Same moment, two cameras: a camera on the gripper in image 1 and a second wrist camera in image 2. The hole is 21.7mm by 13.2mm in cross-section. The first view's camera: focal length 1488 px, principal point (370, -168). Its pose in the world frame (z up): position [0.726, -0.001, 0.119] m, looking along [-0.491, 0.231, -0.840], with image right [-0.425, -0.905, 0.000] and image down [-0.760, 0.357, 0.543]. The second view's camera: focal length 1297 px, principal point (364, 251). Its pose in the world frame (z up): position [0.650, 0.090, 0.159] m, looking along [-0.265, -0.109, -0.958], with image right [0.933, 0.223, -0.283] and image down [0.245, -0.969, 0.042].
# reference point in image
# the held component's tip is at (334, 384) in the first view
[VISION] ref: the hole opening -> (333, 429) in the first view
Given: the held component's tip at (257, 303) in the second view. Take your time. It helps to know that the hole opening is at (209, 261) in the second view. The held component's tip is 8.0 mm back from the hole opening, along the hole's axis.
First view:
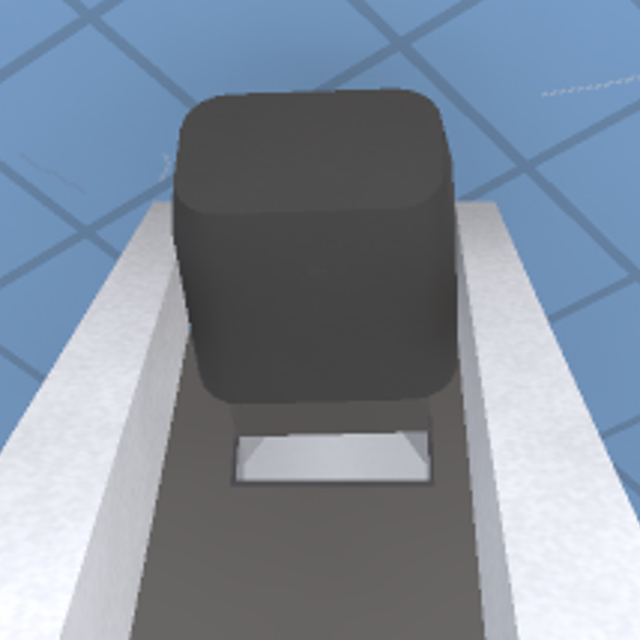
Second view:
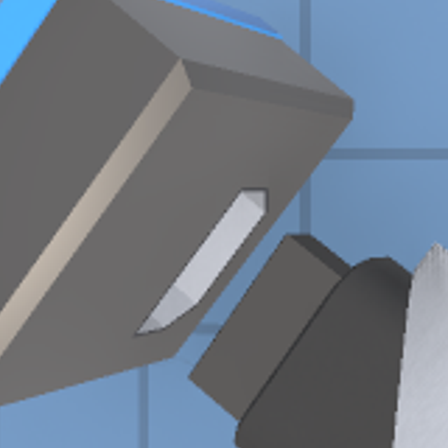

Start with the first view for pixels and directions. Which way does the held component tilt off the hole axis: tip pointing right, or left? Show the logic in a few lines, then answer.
Tip at (334, 384)
30 mm back along its center line: (315, 208)
If it were straight, that would be at (330, 197)
The difference has a component of 14.3 px left
At about 9.83 px/mm, that's 14.3 / 9.83 = 1.5 mm
Its rear end leans asin(1.5 / 30) = 3° that way, so its tip points right
Answer: right
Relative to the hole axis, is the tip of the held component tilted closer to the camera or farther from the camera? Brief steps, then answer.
Tip at (334, 384)
30 mm back along its center line: (315, 208)
If it were straight, that would be at (330, 197)
The difference has a component of 10.7 px closer to the camera
At about 7.39 px/mm, that's 10.7 / 7.39 = 1.4 mm
Its rear end leans asin(1.4 / 30) = 3° that way, so its tip points farther from the camera
Answer: farther
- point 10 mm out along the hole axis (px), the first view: (332, 373)
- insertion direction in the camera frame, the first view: [0.00, 0.84, 0.54]
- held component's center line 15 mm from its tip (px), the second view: (350, 380)
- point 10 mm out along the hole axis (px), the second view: (269, 313)
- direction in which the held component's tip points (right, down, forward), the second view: [-0.76, -0.60, 0.25]
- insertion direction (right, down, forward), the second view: [-0.75, -0.63, 0.19]
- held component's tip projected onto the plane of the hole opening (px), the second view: (209, 262)
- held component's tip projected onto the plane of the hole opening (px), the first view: (334, 428)
